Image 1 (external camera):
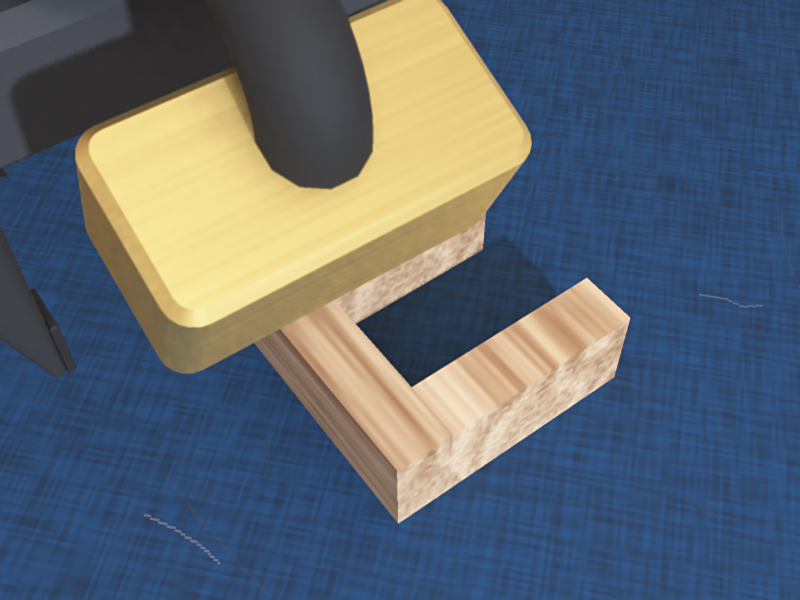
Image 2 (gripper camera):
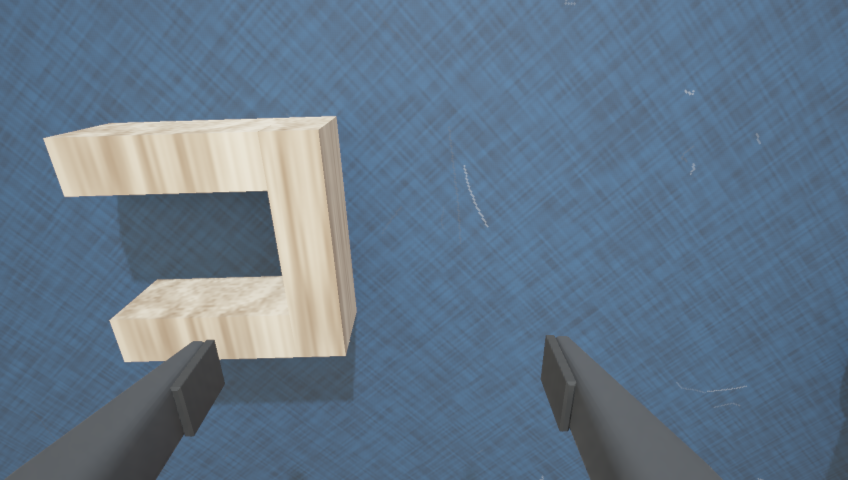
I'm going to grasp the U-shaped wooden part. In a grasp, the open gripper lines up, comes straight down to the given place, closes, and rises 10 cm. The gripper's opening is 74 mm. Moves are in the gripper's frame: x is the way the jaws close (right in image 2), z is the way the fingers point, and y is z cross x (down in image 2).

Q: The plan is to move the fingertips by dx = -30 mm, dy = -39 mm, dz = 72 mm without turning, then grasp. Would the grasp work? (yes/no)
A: no

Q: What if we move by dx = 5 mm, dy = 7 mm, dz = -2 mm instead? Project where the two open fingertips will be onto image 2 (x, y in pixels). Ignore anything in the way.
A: (242, 391) and (561, 387)

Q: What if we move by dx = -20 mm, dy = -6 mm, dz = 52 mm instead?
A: (224, 246) and (445, 243)

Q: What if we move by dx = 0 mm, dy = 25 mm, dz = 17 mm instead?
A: (263, 392) and (519, 388)

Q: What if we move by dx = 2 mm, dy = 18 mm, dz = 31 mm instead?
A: (279, 344) and (518, 341)

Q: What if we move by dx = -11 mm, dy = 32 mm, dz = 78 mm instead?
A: (286, 302) and (461, 300)

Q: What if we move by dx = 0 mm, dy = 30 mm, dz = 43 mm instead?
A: (289, 351) and (502, 348)

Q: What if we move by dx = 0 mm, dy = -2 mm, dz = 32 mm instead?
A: (264, 286) and (516, 282)

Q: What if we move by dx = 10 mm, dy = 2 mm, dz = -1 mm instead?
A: (264, 371) and (587, 366)
